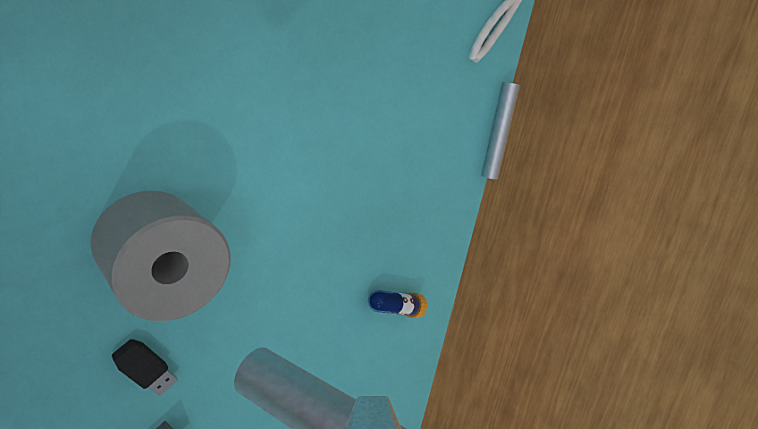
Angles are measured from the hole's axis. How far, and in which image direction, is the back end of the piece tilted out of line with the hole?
15° to the right

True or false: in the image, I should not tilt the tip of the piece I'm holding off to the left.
True

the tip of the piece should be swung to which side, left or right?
right

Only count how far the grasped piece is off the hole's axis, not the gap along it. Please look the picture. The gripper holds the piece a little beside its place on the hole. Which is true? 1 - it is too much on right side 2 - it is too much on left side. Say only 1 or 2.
2

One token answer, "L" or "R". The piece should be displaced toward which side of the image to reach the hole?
R

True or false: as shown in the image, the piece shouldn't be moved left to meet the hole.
True
